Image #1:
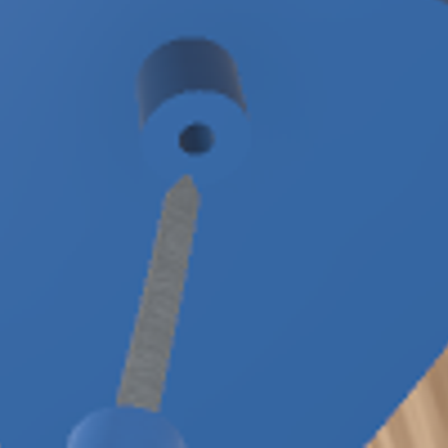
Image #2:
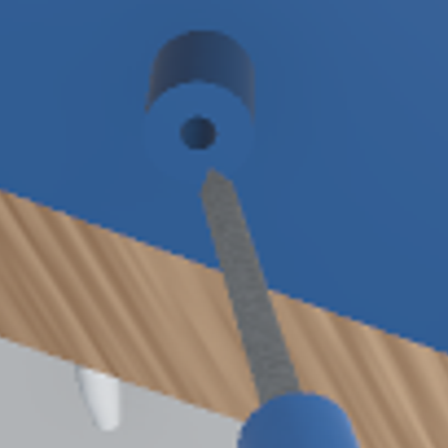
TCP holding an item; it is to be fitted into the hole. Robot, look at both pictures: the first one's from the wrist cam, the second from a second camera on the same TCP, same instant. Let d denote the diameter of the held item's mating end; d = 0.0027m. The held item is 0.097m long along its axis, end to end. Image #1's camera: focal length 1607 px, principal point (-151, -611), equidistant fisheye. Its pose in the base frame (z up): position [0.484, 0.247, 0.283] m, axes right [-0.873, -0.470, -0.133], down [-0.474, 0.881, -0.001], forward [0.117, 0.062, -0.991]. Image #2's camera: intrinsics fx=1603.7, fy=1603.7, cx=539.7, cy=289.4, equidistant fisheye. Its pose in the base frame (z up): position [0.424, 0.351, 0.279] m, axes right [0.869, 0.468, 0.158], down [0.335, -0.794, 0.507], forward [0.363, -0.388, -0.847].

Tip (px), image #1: (187, 176)
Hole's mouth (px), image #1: (196, 139)
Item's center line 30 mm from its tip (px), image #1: (143, 379)
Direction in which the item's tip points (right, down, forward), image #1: [0.28, 0.00, 0.96]
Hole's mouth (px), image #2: (198, 133)
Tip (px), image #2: (211, 170)
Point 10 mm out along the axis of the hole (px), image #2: (194, 187)
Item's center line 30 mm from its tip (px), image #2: (272, 370)
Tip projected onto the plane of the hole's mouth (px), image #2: (213, 133)
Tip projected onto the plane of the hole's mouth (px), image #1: (182, 138)
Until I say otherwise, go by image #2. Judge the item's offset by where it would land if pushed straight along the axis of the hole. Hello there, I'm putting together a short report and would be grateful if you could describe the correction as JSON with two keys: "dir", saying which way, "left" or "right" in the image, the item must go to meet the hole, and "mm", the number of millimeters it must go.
{"dir": "left", "mm": 1}
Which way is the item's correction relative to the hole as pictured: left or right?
Left
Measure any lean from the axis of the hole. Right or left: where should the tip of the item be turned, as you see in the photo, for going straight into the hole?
right
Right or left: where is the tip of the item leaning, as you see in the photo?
left
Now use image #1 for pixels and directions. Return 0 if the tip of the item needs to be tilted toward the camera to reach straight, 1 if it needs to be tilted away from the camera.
0
